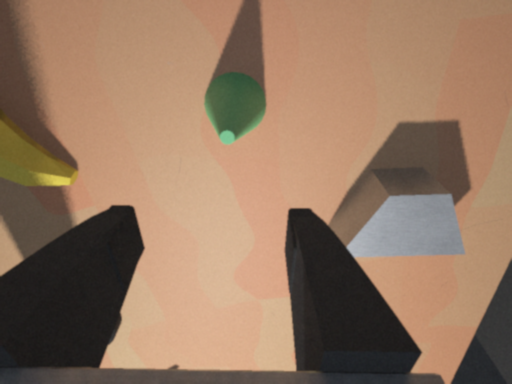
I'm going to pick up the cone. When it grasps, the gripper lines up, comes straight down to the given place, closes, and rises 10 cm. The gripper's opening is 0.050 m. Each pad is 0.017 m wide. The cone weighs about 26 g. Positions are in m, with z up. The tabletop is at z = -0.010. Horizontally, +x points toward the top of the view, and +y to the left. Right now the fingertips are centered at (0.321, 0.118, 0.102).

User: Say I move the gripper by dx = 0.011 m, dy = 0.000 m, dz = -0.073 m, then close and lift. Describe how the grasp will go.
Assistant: It's held firmly, and lifts cleanly.

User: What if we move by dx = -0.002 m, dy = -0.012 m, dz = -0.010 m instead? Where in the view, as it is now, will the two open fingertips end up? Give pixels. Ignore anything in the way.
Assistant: (183, 215) and (316, 217)
